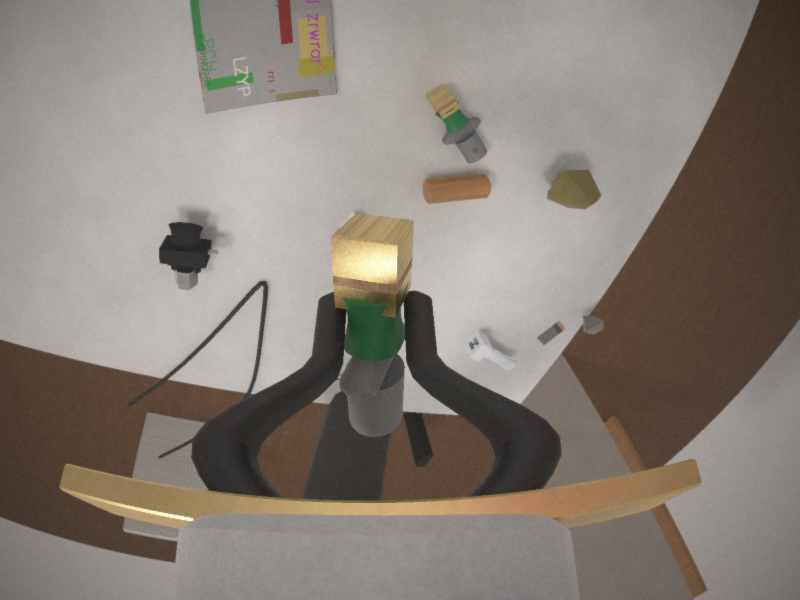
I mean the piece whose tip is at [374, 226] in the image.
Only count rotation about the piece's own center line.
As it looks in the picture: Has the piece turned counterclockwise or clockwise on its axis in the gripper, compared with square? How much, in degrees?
Clockwise, 17°
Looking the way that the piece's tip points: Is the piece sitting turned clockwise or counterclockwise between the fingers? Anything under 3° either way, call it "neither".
Counterclockwise
